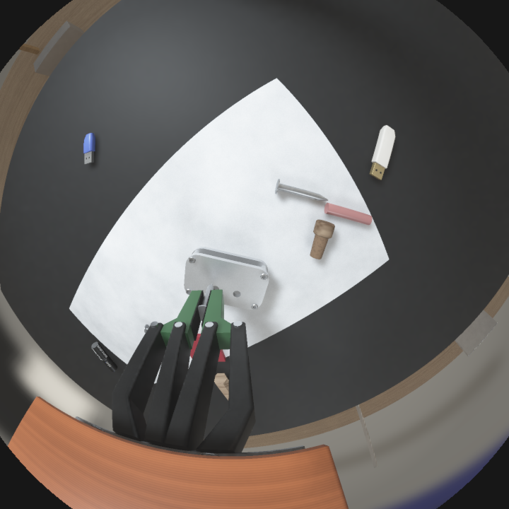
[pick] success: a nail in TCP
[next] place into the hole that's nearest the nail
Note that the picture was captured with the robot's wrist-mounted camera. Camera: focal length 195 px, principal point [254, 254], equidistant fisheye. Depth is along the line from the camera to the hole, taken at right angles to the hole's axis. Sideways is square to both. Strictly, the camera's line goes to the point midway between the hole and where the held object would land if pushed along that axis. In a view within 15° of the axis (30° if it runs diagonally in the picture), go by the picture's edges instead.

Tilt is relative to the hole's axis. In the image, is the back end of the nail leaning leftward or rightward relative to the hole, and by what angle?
Rightward, 2°
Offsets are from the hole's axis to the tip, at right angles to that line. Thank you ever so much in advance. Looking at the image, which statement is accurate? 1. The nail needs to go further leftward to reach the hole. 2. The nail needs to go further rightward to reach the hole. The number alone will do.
2
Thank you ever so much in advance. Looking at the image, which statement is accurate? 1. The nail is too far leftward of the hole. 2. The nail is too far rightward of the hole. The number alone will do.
1
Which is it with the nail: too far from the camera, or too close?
Too close to the camera, 4.9 mm.
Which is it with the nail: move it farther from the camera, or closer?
Move it farther from the camera, 4.9 mm.
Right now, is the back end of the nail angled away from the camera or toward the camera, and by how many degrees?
Toward the camera, 6 degrees
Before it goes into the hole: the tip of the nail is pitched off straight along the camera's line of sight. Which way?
Away from the lens
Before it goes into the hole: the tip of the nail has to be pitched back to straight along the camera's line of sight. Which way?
Toward the lens
